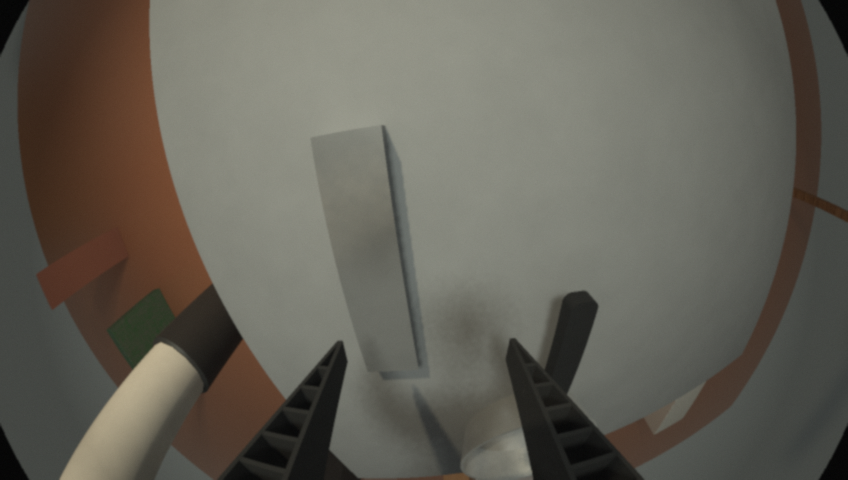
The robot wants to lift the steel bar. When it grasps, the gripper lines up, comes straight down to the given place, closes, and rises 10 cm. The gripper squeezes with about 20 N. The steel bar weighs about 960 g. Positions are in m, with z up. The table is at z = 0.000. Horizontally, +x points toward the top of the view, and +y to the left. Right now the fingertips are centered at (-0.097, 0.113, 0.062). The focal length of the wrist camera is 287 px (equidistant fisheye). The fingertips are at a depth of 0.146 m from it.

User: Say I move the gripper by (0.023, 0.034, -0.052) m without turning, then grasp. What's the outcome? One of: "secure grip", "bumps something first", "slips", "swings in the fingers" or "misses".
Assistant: secure grip

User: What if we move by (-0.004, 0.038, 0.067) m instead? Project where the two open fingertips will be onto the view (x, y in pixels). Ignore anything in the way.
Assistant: (239, 445) and (445, 472)

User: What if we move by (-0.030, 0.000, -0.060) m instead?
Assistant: (367, 326) and (483, 325)
